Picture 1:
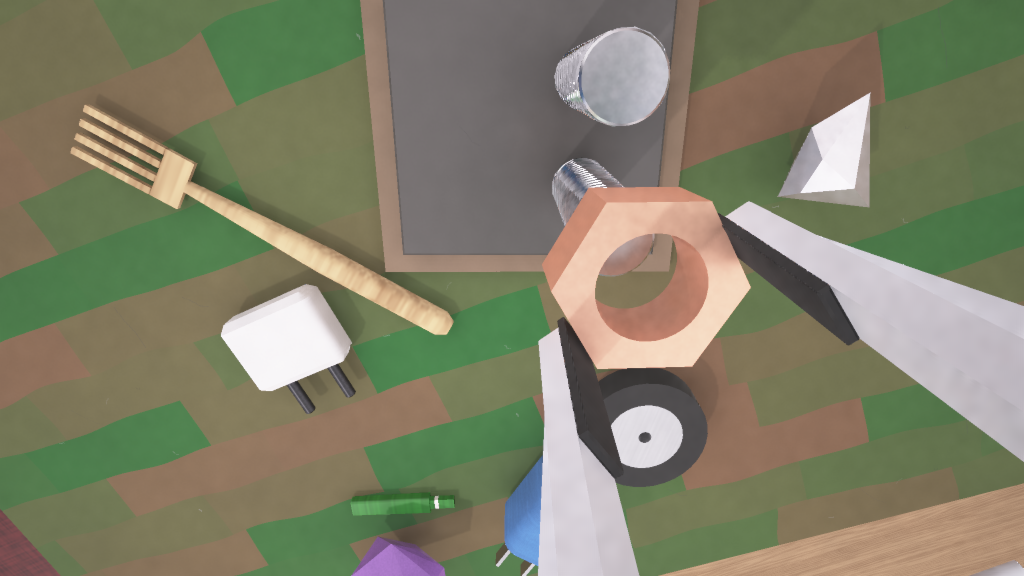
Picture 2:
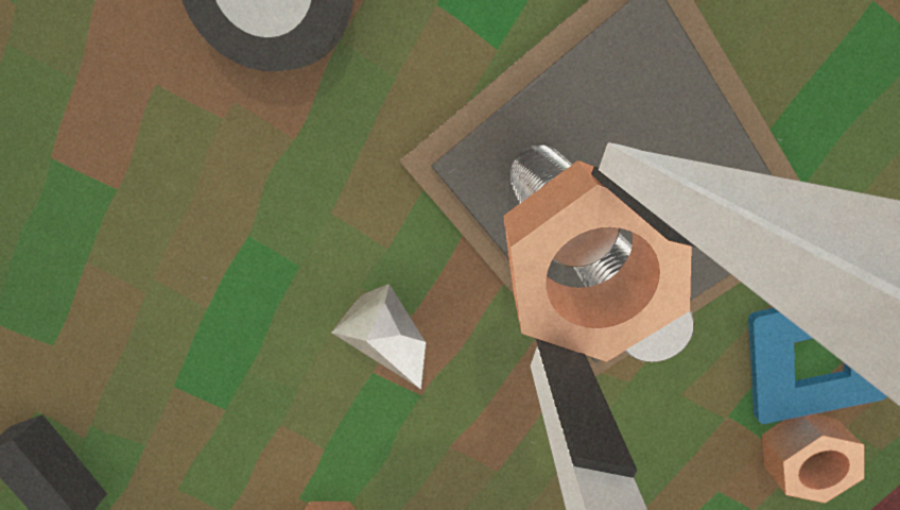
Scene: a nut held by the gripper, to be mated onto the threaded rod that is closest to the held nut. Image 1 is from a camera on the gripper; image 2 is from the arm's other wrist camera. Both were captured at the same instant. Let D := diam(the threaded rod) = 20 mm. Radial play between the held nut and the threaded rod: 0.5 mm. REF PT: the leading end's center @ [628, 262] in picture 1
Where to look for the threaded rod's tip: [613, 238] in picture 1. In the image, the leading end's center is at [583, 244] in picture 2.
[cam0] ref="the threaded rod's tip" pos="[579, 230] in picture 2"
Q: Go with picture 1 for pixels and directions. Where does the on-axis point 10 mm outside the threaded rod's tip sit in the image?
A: [621, 251]
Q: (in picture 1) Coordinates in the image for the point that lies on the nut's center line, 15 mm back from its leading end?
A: [648, 285]
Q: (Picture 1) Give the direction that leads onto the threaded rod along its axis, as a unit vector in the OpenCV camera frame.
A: [0.00, -0.37, 0.93]
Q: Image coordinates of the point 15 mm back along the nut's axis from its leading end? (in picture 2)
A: [599, 275]
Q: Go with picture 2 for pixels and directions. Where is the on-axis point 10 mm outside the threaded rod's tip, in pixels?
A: [590, 244]
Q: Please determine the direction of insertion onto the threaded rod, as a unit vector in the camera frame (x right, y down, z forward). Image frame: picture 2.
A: [0.00, -0.37, 0.93]
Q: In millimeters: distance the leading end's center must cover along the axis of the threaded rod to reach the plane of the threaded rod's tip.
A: 11.8 mm
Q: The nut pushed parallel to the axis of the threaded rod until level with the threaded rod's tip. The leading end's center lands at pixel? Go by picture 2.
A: [571, 227]
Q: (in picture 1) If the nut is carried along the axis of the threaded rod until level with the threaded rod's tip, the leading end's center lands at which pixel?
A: [618, 246]
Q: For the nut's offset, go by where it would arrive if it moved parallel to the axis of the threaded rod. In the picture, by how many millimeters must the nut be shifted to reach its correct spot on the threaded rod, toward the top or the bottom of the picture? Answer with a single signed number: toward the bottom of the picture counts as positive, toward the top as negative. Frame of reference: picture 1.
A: -1.9 mm
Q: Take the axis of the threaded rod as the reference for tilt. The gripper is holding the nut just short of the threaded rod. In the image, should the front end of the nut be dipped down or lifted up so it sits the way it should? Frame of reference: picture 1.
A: up
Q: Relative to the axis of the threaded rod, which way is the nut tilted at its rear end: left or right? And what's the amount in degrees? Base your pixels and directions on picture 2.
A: left, 1°
